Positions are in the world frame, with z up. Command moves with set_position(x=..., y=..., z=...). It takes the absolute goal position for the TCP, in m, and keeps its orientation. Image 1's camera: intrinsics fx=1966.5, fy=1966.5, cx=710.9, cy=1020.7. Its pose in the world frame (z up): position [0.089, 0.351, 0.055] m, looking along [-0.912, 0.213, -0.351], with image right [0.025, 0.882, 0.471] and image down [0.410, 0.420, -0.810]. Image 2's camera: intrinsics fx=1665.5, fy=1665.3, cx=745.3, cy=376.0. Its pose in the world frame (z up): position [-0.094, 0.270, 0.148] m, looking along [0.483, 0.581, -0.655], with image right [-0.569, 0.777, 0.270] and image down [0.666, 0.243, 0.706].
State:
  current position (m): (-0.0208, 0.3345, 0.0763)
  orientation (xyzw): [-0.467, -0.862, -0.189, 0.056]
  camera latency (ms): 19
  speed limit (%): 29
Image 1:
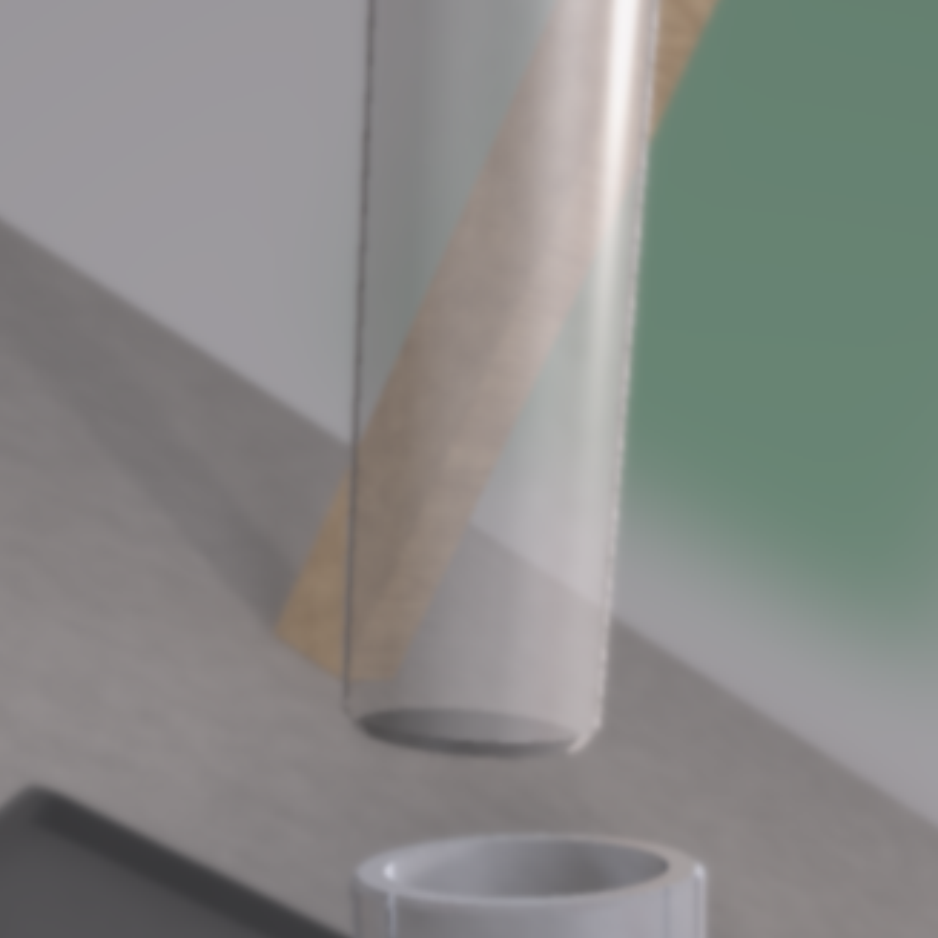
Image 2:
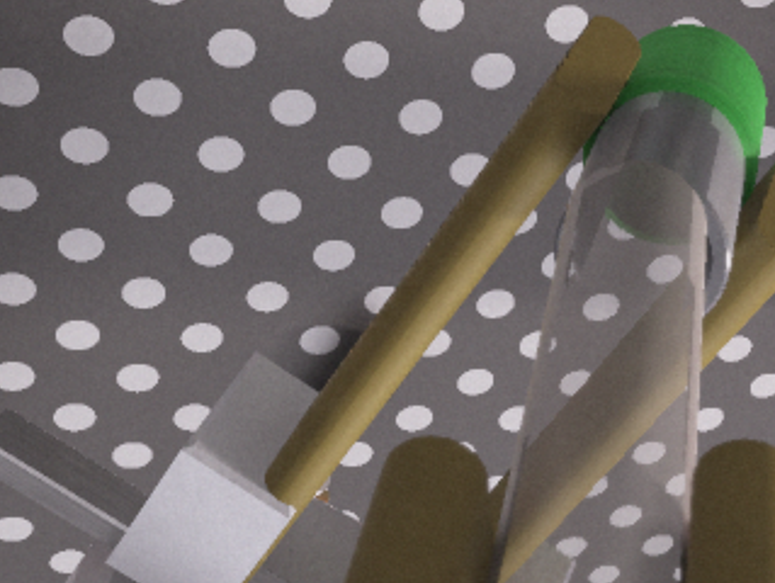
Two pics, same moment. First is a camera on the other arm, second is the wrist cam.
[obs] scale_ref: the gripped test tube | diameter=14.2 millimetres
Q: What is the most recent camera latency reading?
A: 19 ms
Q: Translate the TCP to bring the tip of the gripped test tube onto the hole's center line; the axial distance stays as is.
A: set_position(x=-0.0155, y=0.3372, z=0.0785)
